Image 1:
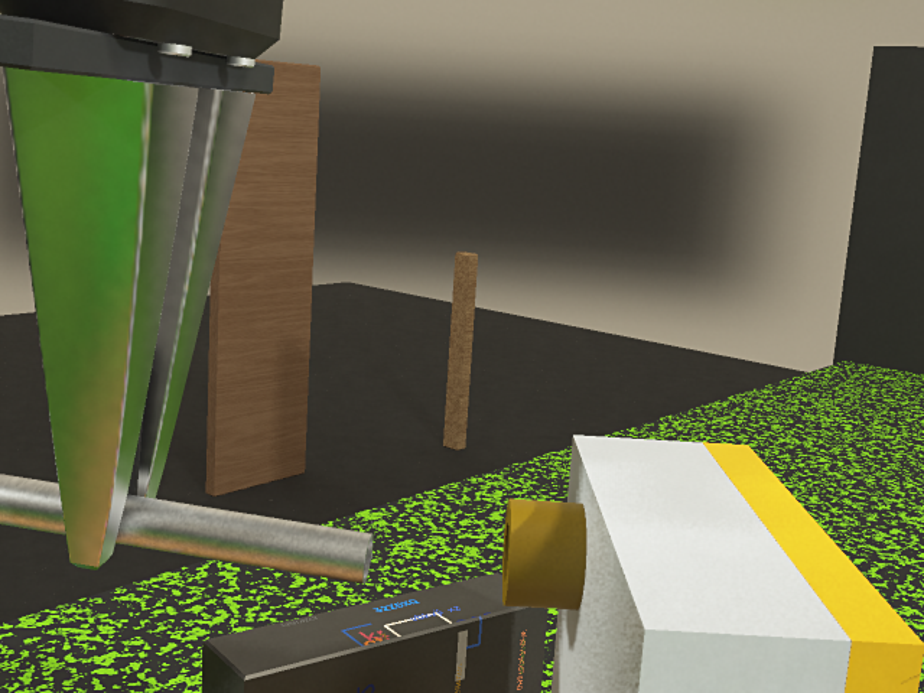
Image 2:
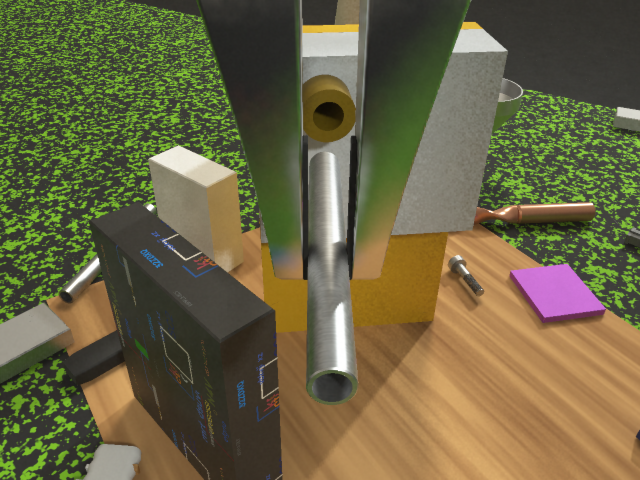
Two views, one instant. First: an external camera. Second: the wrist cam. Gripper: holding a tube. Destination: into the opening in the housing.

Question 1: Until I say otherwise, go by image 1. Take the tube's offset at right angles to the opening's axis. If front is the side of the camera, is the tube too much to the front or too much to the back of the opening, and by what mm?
Too much to the back, 5.5 mm.

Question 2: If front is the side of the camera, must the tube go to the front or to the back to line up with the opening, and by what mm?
To the front, 5.5 mm.

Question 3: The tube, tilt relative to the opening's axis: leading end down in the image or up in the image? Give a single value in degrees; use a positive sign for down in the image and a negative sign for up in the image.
5.8

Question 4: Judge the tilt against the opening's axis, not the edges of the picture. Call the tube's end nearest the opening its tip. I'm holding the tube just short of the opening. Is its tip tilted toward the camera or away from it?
Toward the camera.

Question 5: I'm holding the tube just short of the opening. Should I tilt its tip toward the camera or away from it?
Away from the camera.

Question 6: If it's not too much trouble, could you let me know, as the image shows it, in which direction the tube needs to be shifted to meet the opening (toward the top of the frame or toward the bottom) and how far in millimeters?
Toward the top of the frame, 2.5 mm

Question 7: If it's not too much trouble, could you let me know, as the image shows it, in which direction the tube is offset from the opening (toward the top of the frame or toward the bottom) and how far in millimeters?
Toward the bottom of the frame, 2.5 mm
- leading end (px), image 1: (368, 558)
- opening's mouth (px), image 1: (506, 552)
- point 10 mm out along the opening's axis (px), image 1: (448, 548)
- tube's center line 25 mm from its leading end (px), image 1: (229, 536)
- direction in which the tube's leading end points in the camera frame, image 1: [0.99, 0.15, -0.08]
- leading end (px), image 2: (324, 165)
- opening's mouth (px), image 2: (328, 116)
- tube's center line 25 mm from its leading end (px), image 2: (325, 208)
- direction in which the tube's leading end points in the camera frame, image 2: [-0.01, -0.53, 0.84]
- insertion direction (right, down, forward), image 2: [-0.12, -0.58, 0.80]
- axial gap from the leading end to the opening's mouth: 23.7 mm
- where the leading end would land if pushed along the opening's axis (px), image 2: (315, 129)
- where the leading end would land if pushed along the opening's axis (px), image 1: (503, 566)

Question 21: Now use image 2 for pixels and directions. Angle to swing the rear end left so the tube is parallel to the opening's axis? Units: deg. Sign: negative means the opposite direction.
-5.2

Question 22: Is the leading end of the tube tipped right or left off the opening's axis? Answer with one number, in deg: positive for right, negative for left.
5.2
